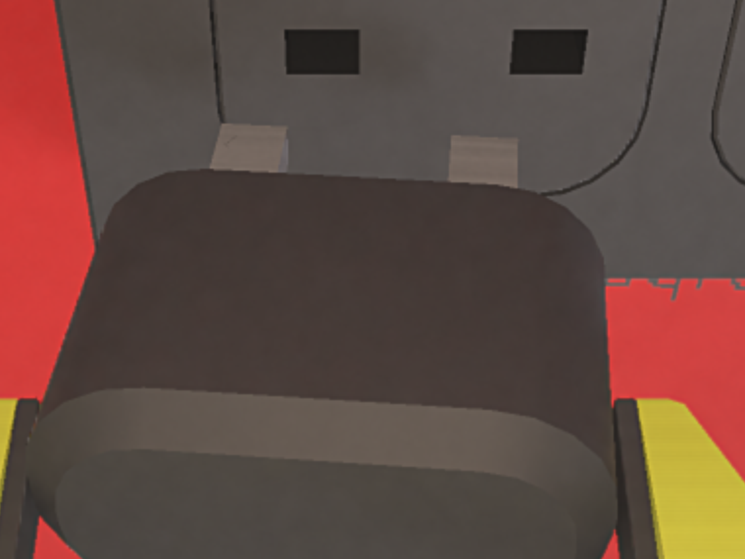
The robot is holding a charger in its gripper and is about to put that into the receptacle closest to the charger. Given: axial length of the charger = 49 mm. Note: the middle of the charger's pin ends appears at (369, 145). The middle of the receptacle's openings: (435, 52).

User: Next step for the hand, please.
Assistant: Swing the charger's rear end 5° right, pivoting on its leading end. Move the charger 6.8 mm right and 5.3 mm towards the camera. Then push it straight in.
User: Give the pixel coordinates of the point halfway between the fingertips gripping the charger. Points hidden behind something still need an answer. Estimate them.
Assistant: (327, 414)
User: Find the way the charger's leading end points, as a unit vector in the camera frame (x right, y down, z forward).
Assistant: [0.09, -0.71, 0.70]
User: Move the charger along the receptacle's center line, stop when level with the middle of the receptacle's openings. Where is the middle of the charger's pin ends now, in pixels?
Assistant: (368, 103)
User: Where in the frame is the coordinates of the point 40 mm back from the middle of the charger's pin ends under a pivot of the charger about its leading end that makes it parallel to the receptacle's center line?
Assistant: (374, 445)
